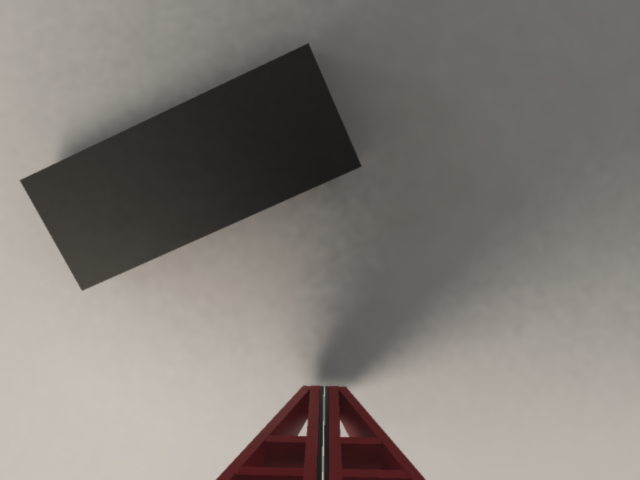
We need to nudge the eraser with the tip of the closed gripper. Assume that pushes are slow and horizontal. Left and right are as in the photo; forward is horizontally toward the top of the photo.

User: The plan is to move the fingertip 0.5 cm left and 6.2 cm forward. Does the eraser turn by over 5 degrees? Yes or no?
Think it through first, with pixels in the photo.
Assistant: The push goes from [324, 398] to [295, 67].
In the photo, it goes mostly up.
The center of mass is at [197, 169].
The push's line passes right of the center of mass.
Pushing up, right of the center of mass, turns it counterclockwise.
Answer: Yes

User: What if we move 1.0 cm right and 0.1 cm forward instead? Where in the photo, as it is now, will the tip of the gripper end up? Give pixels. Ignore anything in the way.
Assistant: [374, 395]
